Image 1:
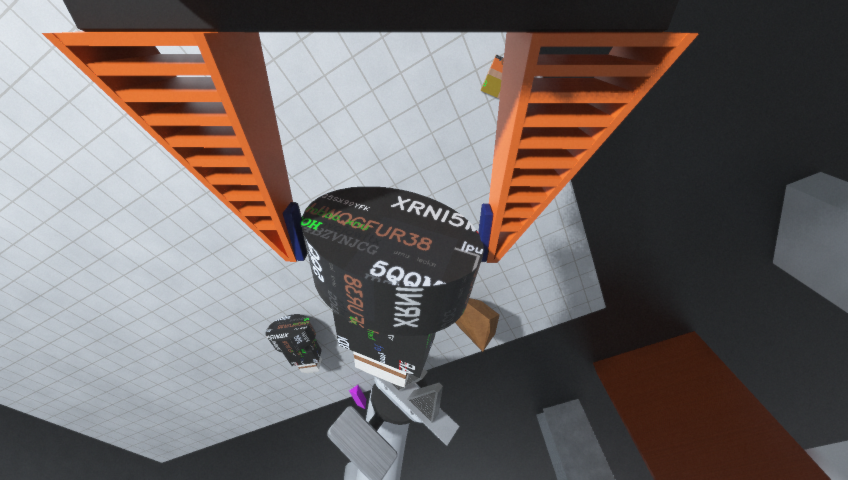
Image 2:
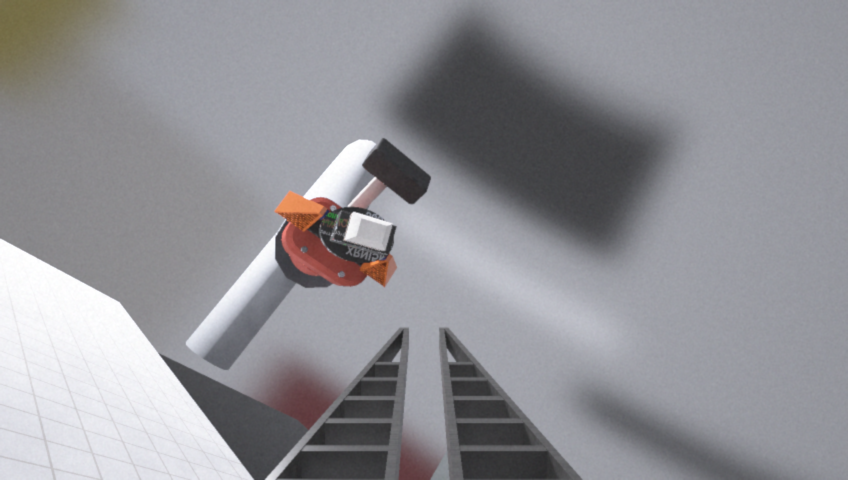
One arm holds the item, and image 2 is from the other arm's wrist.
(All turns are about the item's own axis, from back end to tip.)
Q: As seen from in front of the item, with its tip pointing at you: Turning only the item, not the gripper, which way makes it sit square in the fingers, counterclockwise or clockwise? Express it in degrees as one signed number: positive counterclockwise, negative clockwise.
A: -19

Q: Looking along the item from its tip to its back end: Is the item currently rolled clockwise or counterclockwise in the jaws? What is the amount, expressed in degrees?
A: Counterclockwise, 19°

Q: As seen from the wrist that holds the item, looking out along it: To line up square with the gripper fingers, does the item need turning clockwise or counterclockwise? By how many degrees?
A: Counterclockwise, 19°

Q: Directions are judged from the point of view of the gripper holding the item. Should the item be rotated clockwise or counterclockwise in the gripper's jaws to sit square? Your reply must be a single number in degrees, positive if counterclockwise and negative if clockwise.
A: 19
